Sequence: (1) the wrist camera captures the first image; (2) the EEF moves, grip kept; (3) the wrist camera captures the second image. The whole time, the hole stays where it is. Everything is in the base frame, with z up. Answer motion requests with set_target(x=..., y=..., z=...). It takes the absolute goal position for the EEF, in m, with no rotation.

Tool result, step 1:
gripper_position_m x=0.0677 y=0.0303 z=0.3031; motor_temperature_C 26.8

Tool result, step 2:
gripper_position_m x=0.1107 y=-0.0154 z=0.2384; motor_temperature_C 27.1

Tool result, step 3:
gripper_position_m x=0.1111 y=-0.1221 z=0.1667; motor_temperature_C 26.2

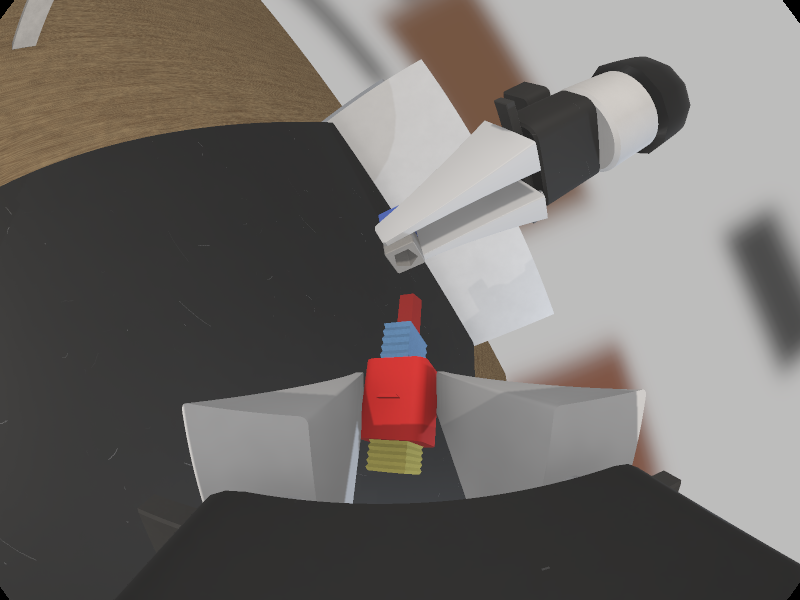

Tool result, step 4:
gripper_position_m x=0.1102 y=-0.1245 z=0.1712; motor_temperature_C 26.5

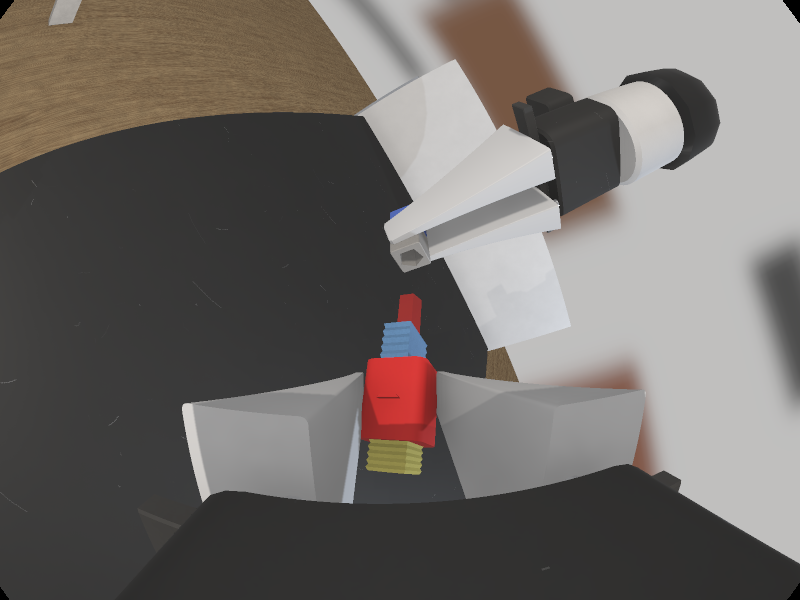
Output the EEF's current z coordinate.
0.1712 m
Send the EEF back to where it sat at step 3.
set_target(x=0.1111, y=-0.1221, z=0.1667)
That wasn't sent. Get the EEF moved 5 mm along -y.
set_target(x=0.1102, y=-0.1295, z=0.1712)
